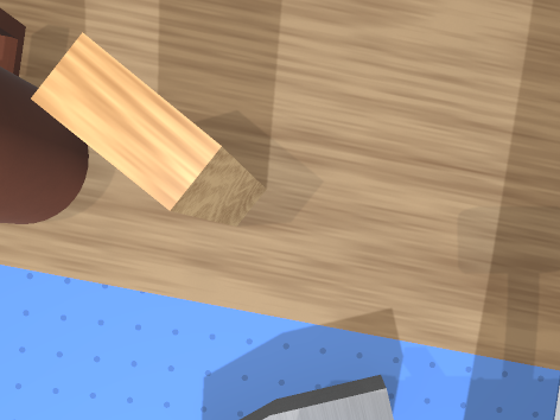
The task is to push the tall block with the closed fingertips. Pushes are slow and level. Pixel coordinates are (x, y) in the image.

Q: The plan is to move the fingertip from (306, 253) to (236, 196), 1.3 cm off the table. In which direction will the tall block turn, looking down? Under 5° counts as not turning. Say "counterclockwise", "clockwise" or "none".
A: none
